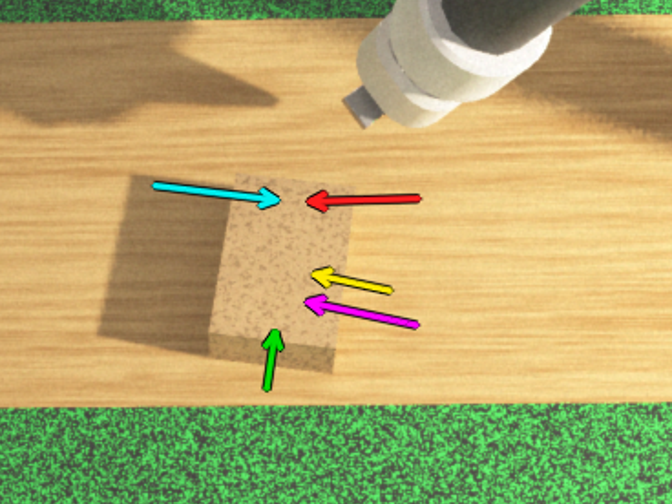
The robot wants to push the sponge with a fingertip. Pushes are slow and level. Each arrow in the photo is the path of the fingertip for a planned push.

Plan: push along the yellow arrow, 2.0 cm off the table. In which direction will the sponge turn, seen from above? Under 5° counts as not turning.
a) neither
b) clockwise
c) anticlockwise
a
